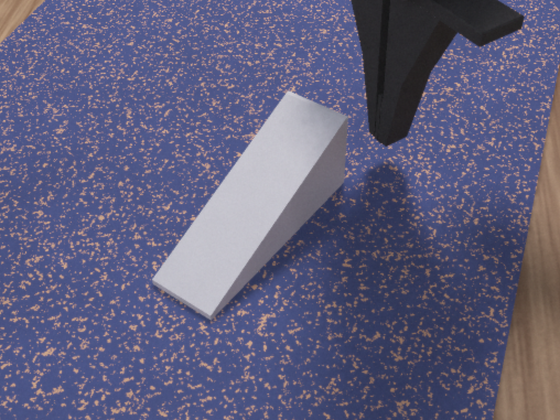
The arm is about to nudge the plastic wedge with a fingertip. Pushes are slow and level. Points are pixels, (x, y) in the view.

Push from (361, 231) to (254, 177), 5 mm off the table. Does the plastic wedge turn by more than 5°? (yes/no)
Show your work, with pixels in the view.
In the view, it goes mostly left.
The center of mass is at (272, 190). Projected to the push's height, it's at (272, 203).
The push's line passes above the center of mass.
Pushing left, above the center of mass, turns it counterclockwise.
Answer: yes
